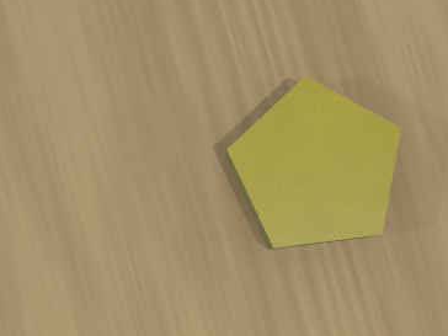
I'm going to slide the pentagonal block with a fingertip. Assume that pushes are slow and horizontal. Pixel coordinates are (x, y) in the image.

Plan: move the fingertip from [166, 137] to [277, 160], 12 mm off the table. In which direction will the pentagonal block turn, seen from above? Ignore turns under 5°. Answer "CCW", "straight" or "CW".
straight
